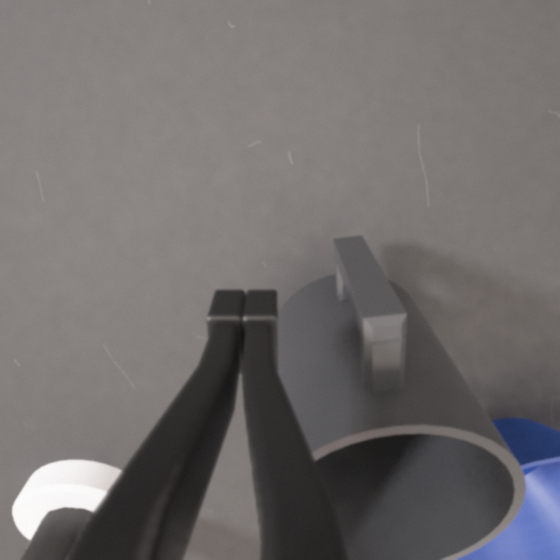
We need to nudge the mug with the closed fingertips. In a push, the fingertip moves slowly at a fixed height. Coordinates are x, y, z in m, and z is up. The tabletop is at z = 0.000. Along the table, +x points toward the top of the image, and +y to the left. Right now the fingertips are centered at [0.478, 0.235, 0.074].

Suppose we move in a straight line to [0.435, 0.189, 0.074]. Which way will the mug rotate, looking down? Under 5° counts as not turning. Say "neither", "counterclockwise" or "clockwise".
clockwise

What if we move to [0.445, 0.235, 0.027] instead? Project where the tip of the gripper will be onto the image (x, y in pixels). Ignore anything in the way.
[257, 319]

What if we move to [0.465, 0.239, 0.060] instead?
[240, 325]
